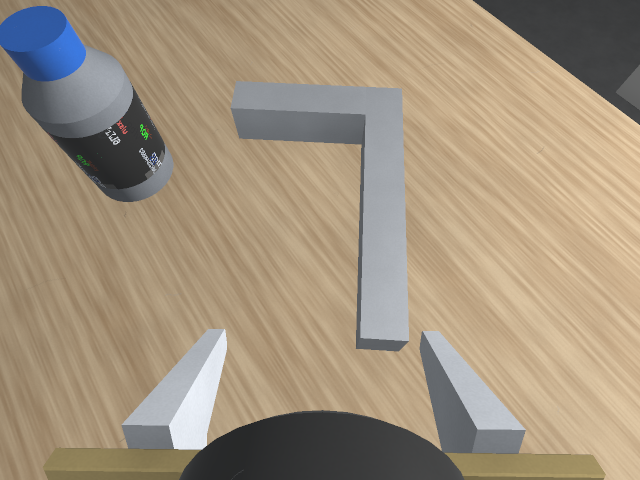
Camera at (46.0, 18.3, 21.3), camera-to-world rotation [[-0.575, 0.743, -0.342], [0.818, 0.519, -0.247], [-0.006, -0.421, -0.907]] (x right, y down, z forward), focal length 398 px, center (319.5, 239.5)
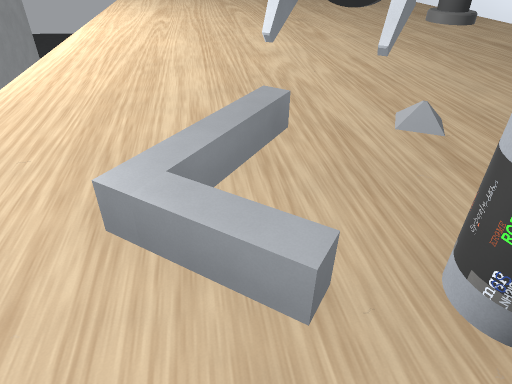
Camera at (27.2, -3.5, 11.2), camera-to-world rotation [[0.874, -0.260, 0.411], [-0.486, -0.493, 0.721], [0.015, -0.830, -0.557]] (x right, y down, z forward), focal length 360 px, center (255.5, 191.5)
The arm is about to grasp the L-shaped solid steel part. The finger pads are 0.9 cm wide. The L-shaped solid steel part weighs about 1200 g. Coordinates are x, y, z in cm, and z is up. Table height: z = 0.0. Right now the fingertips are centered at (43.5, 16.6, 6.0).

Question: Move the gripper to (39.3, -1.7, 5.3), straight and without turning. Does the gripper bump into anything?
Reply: Yes
